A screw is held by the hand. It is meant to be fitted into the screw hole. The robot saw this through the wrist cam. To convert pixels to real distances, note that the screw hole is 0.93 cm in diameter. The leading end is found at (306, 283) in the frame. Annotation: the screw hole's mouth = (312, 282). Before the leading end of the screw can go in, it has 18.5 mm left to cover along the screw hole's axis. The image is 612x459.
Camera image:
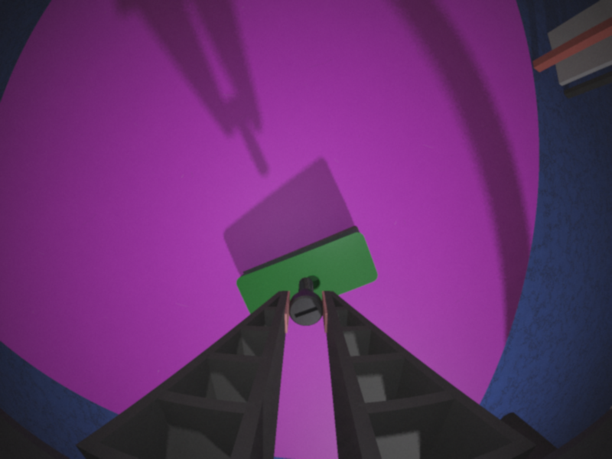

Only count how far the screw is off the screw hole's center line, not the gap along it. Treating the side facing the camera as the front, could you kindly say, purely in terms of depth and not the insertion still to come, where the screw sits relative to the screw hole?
In front of it
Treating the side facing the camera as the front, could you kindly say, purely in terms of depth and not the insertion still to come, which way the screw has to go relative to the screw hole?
Toward the back
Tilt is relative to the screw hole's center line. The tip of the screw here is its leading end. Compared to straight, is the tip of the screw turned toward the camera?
Yes
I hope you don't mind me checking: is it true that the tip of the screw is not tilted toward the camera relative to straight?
No
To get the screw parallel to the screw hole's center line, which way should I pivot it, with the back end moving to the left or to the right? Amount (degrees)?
left, 4.6 degrees
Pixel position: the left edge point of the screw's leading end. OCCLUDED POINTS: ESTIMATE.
(299, 282)
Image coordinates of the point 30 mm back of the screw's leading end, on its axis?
(306, 308)
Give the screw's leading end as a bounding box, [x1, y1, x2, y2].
[299, 276, 312, 289]
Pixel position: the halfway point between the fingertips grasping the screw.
(306, 299)
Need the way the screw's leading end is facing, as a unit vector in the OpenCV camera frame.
[0.00, -0.18, 0.98]
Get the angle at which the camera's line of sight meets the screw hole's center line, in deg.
17.1 degrees
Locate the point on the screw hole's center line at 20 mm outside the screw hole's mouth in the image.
(310, 293)
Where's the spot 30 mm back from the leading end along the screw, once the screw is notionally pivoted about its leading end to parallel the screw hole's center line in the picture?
(301, 303)
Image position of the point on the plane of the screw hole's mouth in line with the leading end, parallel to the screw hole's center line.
(308, 274)
